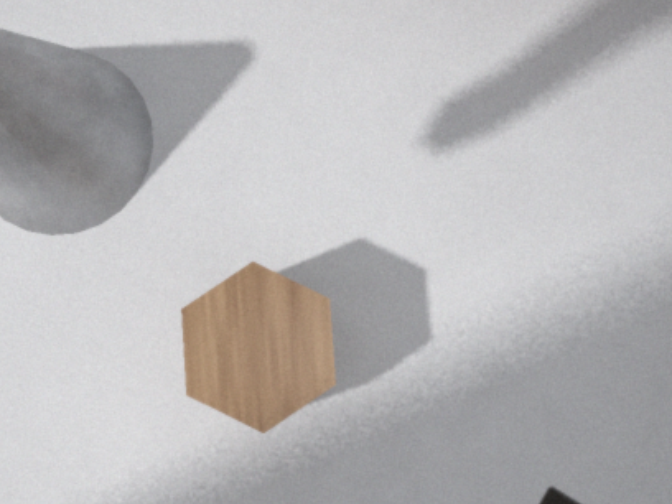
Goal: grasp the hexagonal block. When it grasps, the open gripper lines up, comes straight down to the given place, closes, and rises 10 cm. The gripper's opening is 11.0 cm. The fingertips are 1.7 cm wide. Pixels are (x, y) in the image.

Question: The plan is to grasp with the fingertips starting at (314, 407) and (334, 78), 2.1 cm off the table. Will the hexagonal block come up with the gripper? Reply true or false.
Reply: false
